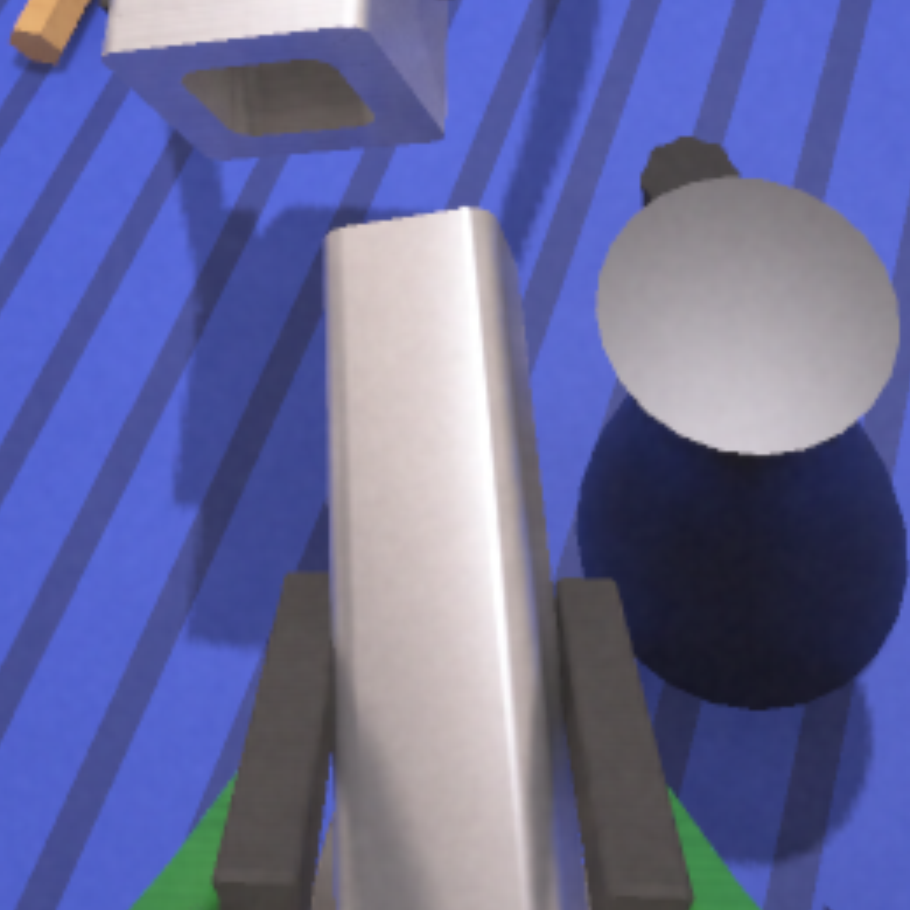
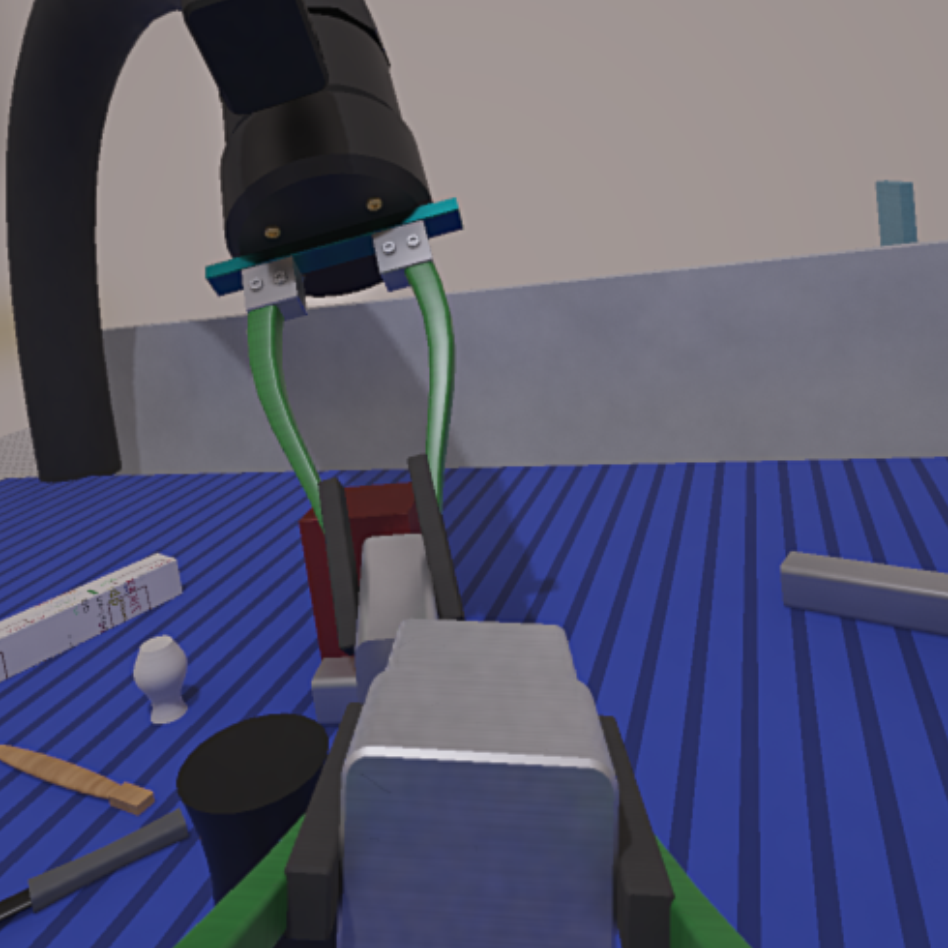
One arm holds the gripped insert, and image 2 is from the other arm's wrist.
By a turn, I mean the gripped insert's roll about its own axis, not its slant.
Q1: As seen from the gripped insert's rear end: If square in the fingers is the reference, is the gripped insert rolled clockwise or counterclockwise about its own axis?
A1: Counterclockwise

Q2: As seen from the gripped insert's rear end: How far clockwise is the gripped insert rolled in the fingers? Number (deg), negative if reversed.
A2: -12
